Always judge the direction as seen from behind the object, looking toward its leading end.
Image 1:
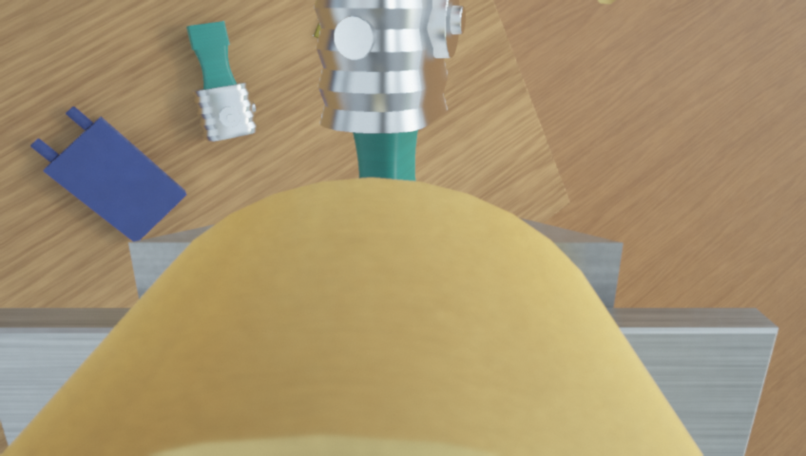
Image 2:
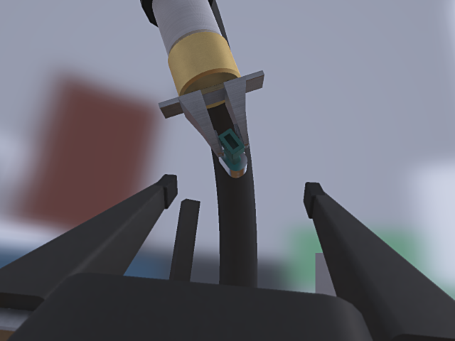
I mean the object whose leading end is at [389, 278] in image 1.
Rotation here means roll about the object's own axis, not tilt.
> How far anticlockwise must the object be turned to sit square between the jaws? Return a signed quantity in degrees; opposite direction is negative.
+17
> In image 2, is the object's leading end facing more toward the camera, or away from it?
toward
